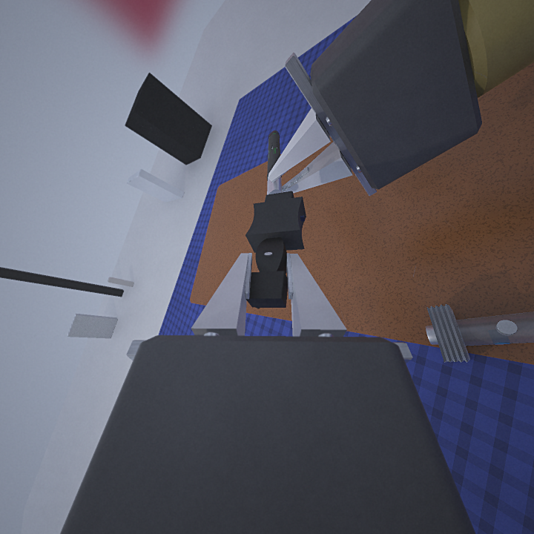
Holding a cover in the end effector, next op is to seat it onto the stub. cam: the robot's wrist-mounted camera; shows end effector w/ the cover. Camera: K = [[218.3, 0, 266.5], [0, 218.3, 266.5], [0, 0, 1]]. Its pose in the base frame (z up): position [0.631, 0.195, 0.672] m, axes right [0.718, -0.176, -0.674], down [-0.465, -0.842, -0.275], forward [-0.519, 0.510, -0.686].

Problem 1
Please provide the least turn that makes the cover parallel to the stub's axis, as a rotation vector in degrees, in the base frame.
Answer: [-2, 3, 11]
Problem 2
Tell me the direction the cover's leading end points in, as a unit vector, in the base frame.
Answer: [0.20, 0.95, -0.24]
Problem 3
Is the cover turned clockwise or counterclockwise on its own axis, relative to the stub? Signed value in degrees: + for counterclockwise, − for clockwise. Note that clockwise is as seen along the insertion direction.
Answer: -27.6
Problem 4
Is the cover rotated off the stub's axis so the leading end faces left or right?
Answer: Right
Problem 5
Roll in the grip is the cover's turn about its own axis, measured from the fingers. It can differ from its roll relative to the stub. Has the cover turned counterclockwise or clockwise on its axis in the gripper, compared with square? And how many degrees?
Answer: Counterclockwise, 16.0°
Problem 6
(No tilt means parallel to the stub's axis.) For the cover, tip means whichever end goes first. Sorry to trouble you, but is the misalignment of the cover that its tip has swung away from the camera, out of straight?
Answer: No
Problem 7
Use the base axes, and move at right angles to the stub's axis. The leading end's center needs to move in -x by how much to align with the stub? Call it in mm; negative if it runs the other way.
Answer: 7.7
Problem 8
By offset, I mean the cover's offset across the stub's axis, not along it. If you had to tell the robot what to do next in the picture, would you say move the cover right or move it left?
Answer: I'd say move it left.
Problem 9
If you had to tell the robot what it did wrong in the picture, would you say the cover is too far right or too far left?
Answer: I'd say it's too far right.
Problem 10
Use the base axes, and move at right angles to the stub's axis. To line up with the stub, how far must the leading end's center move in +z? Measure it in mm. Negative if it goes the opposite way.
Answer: -1.8
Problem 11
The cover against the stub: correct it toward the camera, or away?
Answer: away
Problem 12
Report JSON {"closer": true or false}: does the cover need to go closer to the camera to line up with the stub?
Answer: {"closer": false}
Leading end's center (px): (281, 201)
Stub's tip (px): (274, 196)
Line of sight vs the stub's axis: 29.2°
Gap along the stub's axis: 18.8 mm
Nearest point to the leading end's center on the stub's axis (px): (274, 210)
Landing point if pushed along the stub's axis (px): (280, 187)
